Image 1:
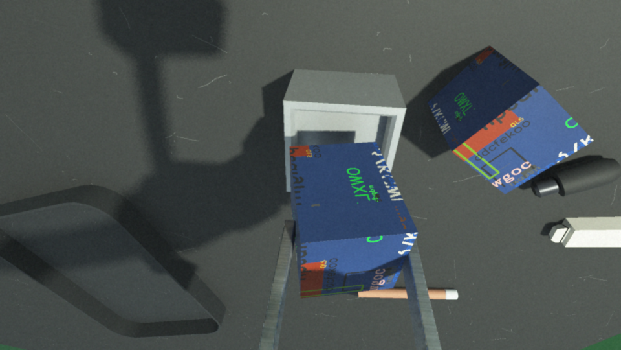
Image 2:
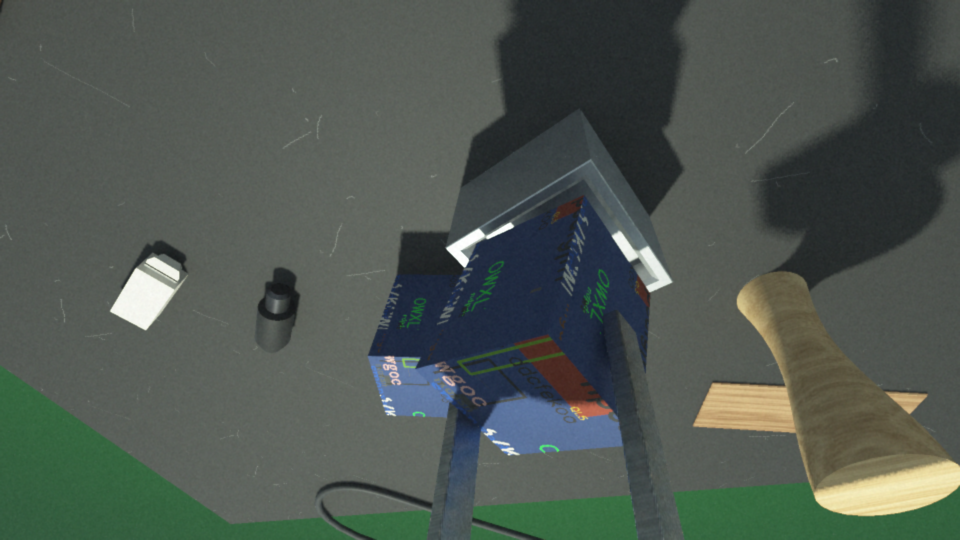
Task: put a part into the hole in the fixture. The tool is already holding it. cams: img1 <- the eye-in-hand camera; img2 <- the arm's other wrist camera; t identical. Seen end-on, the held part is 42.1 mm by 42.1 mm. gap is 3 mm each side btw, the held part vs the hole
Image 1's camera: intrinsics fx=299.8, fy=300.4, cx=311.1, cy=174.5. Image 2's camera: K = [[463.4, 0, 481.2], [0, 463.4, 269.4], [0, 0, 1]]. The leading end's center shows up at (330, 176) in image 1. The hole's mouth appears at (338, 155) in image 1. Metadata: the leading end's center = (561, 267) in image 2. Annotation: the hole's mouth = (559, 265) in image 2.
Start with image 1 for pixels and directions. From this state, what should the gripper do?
Swing the part's back end 12 deg to the left and 5 deg toward the viewer, pivoting on its leading end. Shift the part 4.1 mm to the right and 6.0 mm toward the viewer. Then slide it straight in.
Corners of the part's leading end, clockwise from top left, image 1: (289, 146), (376, 141), (363, 199), (291, 205)
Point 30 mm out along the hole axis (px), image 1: (338, 192)
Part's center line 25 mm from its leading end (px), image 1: (339, 212)
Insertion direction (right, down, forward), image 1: [0.09, -0.62, 0.78]
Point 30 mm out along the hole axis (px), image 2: (564, 325)
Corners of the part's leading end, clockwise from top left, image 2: (476, 243), (584, 194), (650, 293), (543, 323)
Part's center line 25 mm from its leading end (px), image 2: (546, 322)
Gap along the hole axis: 10.4 mm
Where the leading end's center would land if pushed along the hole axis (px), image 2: (559, 249)
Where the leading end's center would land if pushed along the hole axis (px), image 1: (331, 164)
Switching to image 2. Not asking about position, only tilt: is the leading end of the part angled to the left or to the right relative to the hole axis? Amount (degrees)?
13 deg right
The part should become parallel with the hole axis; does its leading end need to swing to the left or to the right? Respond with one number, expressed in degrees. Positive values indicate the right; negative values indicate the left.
-13
